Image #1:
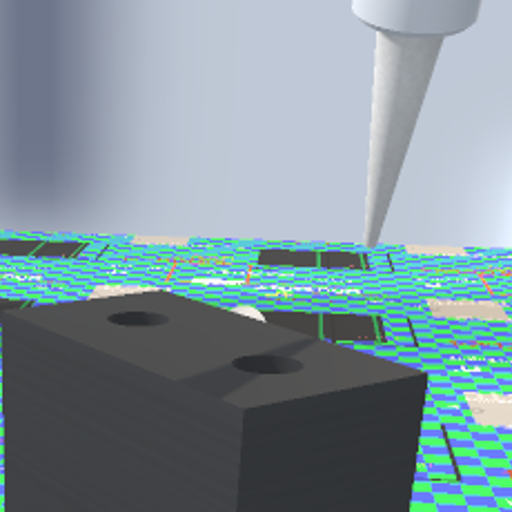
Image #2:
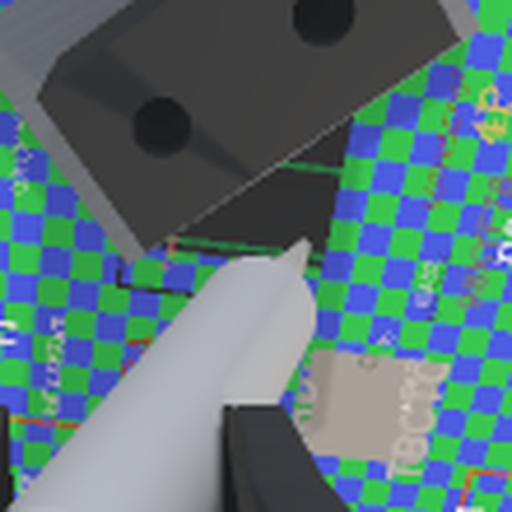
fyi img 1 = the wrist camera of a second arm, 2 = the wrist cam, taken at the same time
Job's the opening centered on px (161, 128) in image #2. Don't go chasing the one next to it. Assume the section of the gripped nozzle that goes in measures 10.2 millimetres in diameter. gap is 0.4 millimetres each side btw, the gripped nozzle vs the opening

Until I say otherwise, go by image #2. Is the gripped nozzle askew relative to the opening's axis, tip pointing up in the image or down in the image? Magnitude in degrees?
Up, 1°
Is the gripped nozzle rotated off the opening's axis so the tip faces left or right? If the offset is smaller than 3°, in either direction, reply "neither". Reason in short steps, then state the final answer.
Tip at (304, 245)
50 mm back along its center line: (236, 343)
If it were straight, that would be at (354, 347)
The difference has a component of 114.5 px left
At about 7.15 px/mm, that's 114.5 / 7.15 = 16.0 mm
Its back end leans asin(16.0 / 50) = 19° that way, so its tip points right
Answer: Right
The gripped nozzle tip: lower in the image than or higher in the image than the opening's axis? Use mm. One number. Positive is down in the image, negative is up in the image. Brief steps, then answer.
Tip at (304, 245), opening at (161, 128)
Gap along the axis ≈ 13.6 mm
Pushed straight in, it lands at (294, 225)
Its miss has a component of 97.0 px down in the image
Scale that way ≈ 5.32 px/mm
Offset = 97.0 / 5.32 = 18.2 mm
Answer: 18.2
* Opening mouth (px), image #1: (267, 364)
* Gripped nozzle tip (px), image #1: (370, 245)
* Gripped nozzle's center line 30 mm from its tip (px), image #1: (405, 59)
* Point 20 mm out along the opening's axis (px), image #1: (278, 228)
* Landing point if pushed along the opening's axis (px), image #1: (360, 326)
